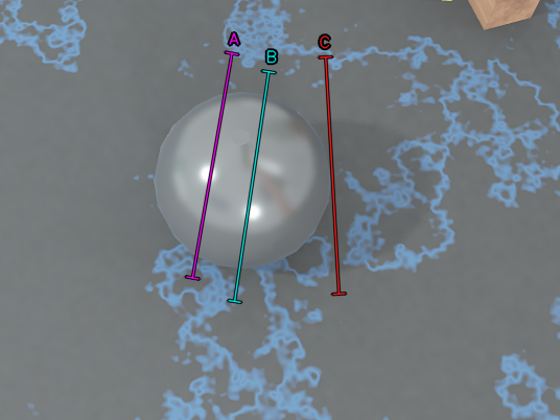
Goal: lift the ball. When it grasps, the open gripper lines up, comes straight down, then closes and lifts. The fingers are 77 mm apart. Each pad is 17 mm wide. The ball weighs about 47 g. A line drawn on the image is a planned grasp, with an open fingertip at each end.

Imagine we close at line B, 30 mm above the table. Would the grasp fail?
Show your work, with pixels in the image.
Open fingertips: (234, 301) and (268, 71)
Way in: clear.
The fingers overlap it by 23 mm from their tips.
Width at the pads: 51 mm
Once gripped, the pads press on it about 10° from head-on.
Weight: about 47 g
Center of mass: (242, 180), 3 mm horizontally from the middle of where it's gripped
The pads can hold that.
Answer: No
